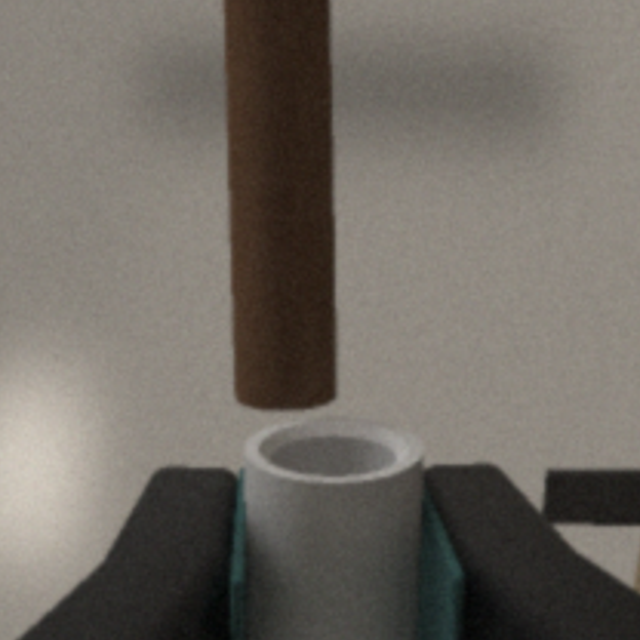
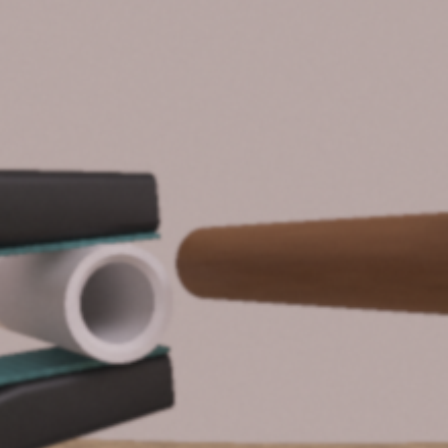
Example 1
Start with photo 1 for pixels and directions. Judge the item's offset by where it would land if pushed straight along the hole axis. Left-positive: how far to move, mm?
-5 mm
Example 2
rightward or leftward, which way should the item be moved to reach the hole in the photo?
rightward
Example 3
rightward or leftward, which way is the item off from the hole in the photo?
leftward
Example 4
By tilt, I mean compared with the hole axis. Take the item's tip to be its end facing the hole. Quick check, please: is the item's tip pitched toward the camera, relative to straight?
Yes
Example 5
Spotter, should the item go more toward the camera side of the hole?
Yes
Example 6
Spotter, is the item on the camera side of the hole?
No
